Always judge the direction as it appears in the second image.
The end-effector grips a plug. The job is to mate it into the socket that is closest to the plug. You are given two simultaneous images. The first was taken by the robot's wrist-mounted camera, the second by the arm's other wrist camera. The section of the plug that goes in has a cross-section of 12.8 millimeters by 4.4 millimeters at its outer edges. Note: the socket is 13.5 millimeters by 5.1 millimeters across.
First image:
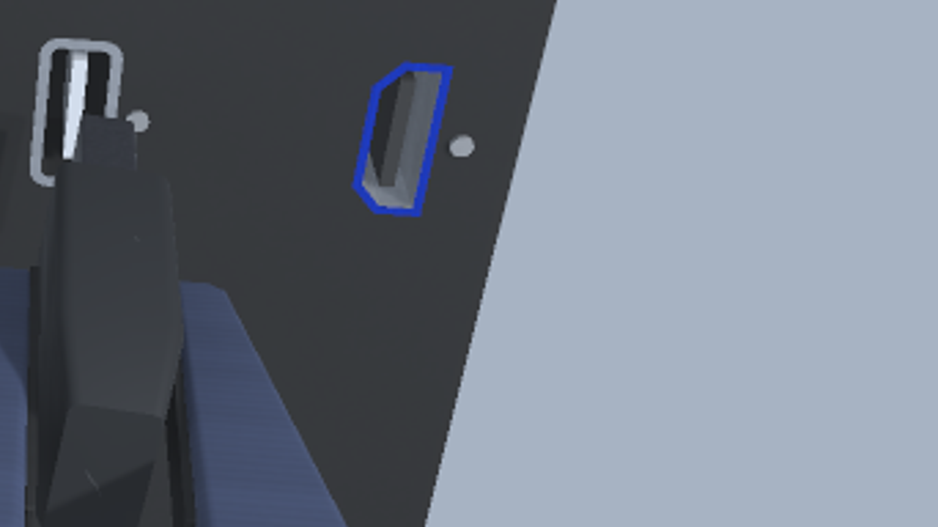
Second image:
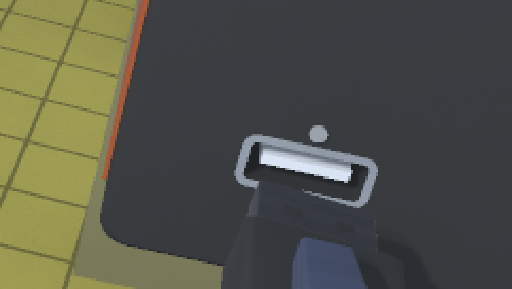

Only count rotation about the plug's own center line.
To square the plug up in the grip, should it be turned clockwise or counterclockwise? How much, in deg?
5° counterclockwise
